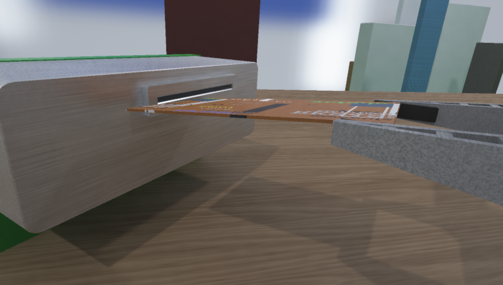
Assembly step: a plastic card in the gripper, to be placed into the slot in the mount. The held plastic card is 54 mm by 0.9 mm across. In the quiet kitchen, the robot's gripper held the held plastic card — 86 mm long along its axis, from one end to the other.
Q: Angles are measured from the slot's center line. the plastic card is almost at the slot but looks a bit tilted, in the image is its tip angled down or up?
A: its tip is angled down.
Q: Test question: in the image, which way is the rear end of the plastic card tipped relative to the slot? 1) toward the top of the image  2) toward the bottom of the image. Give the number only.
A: 1
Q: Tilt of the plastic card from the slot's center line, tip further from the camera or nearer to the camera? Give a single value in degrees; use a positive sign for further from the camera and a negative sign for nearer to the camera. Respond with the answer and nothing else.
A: -1
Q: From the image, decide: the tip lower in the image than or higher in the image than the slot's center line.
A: lower
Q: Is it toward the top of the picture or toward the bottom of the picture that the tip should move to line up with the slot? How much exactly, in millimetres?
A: 6.9 mm up
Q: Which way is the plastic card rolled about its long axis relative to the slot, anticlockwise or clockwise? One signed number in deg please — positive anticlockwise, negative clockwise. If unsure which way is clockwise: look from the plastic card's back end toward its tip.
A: -4
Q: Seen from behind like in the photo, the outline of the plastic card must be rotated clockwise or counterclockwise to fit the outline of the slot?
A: counterclockwise
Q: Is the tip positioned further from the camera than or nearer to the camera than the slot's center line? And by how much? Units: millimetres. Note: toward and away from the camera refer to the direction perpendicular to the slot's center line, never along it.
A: 19.4 mm nearer
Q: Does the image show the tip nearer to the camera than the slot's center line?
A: yes
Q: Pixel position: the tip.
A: (177, 103)
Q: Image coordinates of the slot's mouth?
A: (201, 92)
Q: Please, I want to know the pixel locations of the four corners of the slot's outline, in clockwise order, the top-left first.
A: (158, 97), (232, 84), (232, 88), (158, 103)
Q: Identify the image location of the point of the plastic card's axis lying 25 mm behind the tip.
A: (226, 104)
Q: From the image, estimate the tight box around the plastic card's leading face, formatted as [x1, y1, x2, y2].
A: [128, 97, 211, 110]
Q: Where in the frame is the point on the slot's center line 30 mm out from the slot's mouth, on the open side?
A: (253, 101)
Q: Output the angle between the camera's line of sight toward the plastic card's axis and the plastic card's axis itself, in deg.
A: 48
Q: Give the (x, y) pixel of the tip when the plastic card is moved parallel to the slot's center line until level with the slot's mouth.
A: (171, 101)
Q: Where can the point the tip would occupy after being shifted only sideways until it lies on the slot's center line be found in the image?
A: (207, 93)
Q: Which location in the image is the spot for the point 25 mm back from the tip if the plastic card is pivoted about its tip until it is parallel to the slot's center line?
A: (224, 112)
